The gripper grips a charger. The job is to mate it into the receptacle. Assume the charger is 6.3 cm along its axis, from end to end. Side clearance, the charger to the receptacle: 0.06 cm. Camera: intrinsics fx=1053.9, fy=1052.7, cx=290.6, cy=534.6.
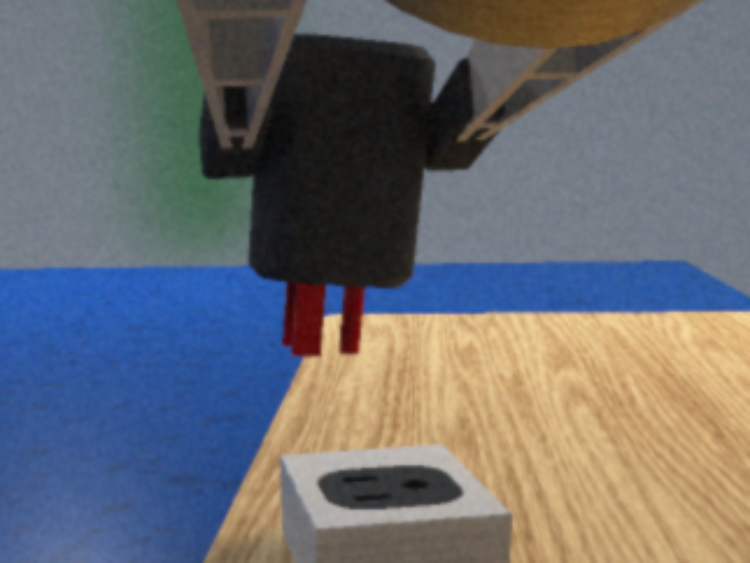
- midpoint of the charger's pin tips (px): (323, 352)
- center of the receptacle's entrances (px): (388, 486)
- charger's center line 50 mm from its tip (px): (342, 113)
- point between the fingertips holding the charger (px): (337, 149)
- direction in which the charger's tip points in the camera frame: [-0.07, 0.94, 0.32]
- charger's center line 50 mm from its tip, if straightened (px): (319, 112)
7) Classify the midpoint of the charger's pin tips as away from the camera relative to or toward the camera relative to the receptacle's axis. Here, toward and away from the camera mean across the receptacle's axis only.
away
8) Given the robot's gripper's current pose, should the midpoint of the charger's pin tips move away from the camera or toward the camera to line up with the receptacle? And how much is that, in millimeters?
toward, 12.8 mm
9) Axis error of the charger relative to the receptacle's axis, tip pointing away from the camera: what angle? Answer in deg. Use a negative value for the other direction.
-3
